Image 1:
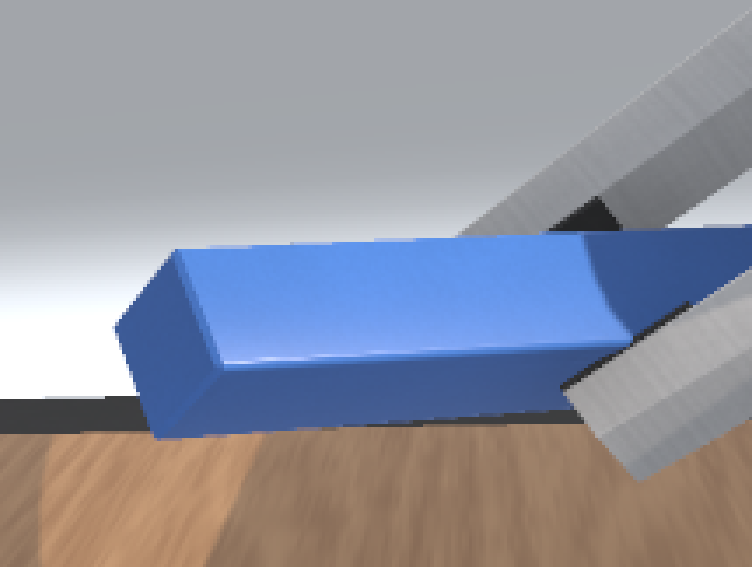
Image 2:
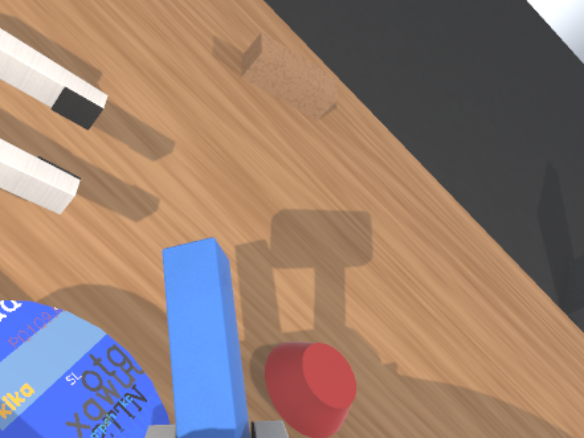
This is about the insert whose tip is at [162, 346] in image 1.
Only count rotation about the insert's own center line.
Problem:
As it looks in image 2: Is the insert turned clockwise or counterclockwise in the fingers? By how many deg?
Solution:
Counterclockwise, 16°
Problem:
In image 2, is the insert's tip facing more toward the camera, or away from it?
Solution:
Away
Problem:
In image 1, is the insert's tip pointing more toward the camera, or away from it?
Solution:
Toward
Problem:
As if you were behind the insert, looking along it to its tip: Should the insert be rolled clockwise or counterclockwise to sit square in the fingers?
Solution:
Clockwise
